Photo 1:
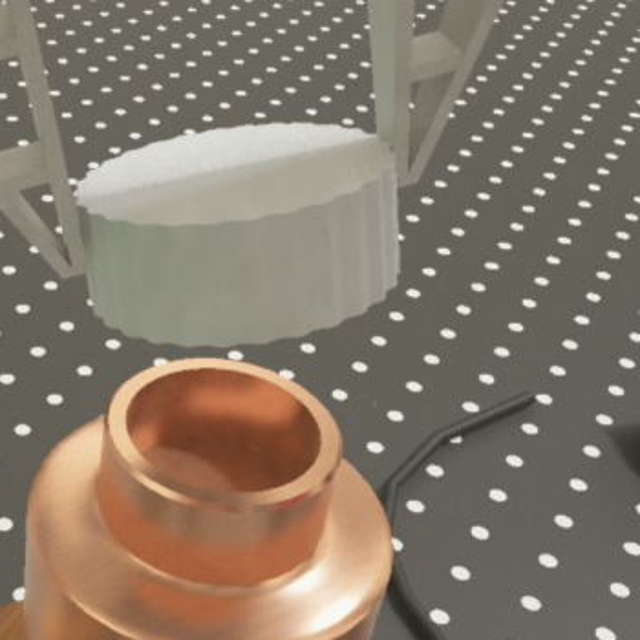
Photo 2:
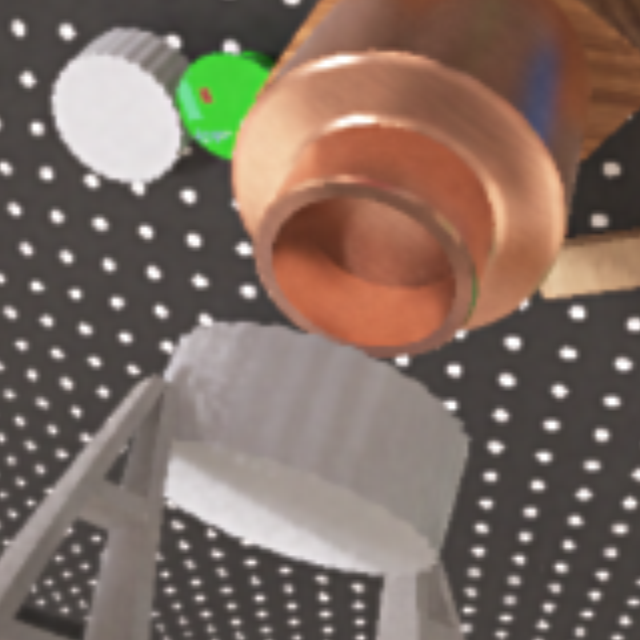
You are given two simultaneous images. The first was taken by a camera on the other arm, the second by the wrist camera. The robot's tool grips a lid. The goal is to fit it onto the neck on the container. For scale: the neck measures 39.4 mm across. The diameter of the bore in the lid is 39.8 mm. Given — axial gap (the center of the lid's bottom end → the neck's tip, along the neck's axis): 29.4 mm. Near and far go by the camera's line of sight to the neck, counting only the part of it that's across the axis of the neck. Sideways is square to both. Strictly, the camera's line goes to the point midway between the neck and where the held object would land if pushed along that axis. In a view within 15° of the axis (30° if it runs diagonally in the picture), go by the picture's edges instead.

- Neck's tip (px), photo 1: [222, 426]
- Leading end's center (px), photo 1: [240, 280]
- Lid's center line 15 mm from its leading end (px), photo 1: [231, 184]
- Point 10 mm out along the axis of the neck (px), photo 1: [230, 378]
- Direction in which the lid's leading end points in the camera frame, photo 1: [0.17, 0.89, 0.42]
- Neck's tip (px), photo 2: [361, 276]
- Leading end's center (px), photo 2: [319, 407]
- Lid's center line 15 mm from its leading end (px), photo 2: [286, 501]
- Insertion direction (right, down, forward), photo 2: [0.13, -0.70, 0.70]
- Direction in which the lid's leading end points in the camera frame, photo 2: [0.21, -0.85, 0.48]
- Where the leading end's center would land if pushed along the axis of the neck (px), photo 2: [372, 279]
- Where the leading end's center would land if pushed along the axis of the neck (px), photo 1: [216, 431]
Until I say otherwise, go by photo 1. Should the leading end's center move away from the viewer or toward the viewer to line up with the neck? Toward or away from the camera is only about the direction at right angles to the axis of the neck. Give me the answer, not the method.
Away
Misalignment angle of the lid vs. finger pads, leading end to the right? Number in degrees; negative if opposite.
-4
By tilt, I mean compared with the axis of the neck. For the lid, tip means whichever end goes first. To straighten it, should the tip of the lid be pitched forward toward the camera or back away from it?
The tip should be pitched back away from the camera.
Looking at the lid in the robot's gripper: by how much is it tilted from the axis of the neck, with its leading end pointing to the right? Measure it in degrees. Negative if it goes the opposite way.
14
